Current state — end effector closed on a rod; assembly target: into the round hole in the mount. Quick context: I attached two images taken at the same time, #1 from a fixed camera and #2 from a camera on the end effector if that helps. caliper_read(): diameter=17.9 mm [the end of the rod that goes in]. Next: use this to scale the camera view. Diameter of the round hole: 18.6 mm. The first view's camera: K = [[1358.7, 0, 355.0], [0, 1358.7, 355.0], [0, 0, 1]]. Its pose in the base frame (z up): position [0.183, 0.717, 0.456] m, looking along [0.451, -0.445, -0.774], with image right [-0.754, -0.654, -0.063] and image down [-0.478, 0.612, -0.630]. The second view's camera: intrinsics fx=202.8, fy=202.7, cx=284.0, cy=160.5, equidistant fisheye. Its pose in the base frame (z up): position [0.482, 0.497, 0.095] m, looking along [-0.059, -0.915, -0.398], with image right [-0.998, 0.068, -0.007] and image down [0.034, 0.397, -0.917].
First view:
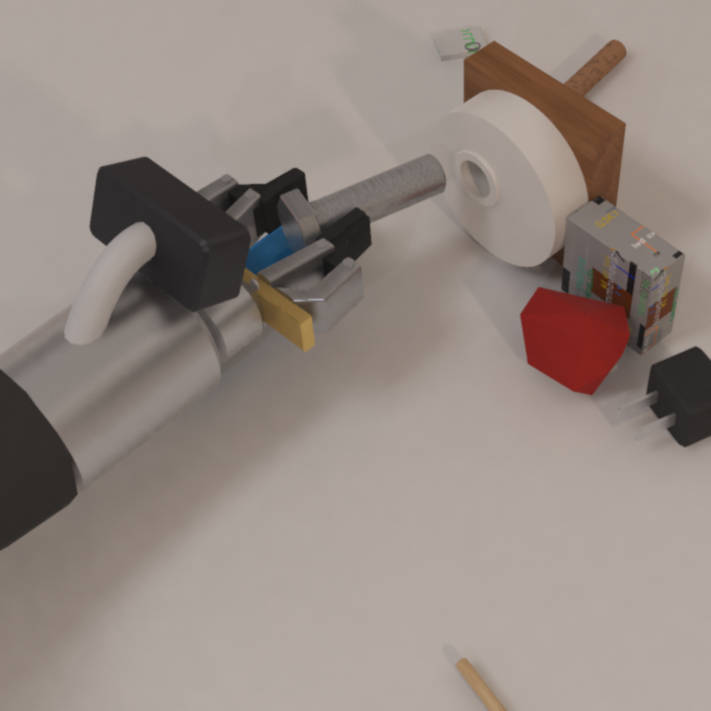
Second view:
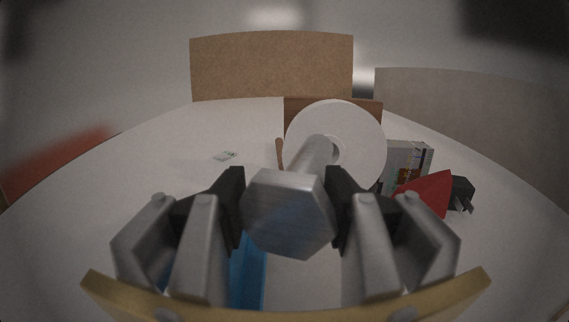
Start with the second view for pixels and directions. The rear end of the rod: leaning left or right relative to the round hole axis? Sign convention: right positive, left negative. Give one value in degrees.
-13
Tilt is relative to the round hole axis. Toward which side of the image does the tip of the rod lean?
Right
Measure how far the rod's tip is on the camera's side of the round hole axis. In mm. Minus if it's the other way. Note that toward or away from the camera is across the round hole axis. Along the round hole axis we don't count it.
11.6
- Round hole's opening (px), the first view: [475, 179]
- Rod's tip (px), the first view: [437, 171]
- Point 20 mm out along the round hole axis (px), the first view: [441, 202]
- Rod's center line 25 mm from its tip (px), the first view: [385, 193]
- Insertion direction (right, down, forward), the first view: [0.76, -0.54, 0.38]
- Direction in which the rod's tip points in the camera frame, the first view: [0.89, -0.40, 0.24]
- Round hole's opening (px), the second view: [326, 154]
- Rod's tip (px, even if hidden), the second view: [318, 147]
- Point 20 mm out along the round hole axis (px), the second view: [329, 166]
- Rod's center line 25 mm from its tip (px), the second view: [310, 165]
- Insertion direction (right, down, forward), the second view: [0.08, -0.40, 0.91]
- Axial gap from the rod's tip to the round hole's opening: 15.5 mm
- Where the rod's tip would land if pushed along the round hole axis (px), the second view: [316, 139]
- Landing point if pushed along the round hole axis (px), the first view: [463, 154]
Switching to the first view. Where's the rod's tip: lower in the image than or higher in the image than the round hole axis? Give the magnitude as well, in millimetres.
Higher, 11.5 mm
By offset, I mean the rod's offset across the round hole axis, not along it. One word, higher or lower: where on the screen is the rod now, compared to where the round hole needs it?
higher
